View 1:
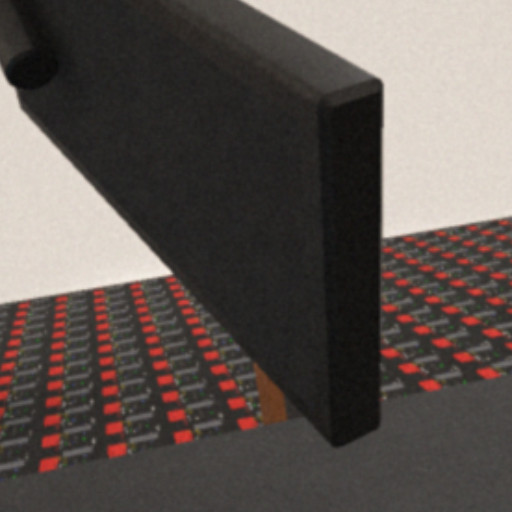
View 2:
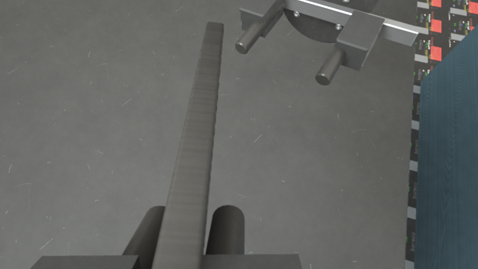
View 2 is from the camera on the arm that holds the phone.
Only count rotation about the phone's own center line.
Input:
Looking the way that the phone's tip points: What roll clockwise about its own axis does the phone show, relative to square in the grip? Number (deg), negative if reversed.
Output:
+9
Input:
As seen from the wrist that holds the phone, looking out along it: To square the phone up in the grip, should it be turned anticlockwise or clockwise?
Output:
Anticlockwise
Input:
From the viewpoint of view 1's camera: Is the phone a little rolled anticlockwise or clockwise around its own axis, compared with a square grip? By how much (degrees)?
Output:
Anticlockwise, 9°
